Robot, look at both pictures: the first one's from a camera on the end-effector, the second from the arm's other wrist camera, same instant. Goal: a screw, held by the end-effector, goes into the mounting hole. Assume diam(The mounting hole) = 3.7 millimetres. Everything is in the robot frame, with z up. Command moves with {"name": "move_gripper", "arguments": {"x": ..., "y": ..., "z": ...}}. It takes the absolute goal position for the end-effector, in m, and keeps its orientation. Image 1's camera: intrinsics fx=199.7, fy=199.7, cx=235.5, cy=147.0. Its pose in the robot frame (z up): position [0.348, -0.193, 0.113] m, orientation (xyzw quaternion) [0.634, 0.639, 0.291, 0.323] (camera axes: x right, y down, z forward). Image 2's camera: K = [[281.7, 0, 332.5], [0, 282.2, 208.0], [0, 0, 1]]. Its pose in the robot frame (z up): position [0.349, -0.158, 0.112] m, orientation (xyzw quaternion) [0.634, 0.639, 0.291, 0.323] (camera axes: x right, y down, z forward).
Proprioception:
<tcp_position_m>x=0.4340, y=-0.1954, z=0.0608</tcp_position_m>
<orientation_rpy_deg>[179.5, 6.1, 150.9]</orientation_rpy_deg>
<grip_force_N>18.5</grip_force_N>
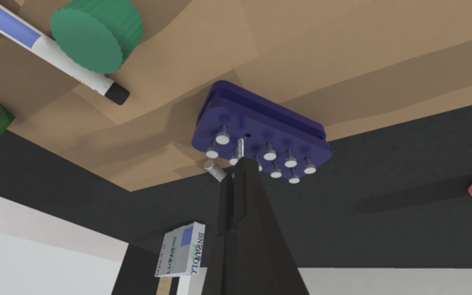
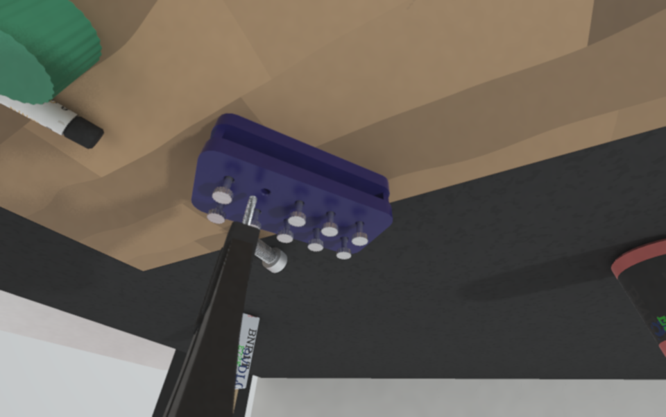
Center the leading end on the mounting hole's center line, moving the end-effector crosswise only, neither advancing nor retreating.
{"name": "move_gripper", "arguments": {"x": 0.4358, "y": -0.1917, "z": 0.0608}}
